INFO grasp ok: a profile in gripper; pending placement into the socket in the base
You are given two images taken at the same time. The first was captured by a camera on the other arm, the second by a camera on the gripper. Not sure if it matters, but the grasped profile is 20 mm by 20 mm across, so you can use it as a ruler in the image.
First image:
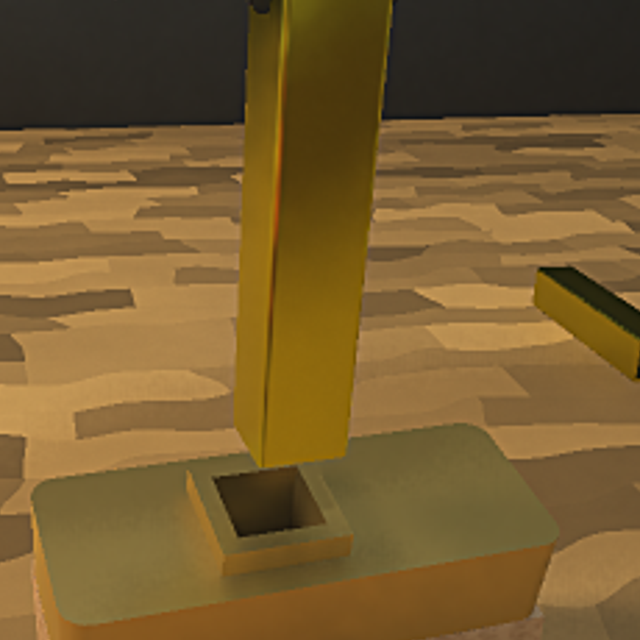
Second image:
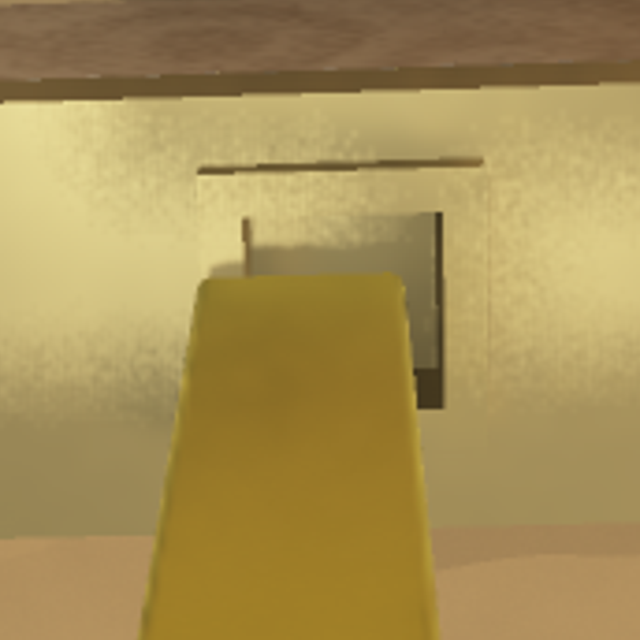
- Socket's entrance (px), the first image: [268, 500]
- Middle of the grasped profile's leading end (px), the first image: [288, 438]
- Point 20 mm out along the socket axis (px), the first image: [276, 429]
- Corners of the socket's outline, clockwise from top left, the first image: [211, 477], [296, 465], [327, 523], [238, 538]
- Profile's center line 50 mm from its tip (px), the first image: [304, 219]
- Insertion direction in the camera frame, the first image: [-0.09, 0.79, 0.61]
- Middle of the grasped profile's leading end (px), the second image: [303, 374]
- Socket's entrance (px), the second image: [344, 315]
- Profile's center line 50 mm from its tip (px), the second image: [297, 585]
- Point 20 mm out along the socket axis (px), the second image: [345, 356]
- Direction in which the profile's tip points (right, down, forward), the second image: [0.01, -0.44, 0.90]
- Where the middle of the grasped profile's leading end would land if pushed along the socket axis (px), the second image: [305, 343]
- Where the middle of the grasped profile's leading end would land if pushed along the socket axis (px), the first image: [282, 489]
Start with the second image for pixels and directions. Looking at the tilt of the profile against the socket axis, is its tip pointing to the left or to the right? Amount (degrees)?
Left, 0.2 degrees
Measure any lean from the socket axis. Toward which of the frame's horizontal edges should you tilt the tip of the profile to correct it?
Toward the bottom edge
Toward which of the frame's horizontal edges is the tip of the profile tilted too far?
Toward the top edge
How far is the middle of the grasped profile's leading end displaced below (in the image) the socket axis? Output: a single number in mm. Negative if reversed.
3.0
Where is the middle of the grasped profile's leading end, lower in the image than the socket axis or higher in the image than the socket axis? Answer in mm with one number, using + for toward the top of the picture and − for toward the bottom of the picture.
-3.0
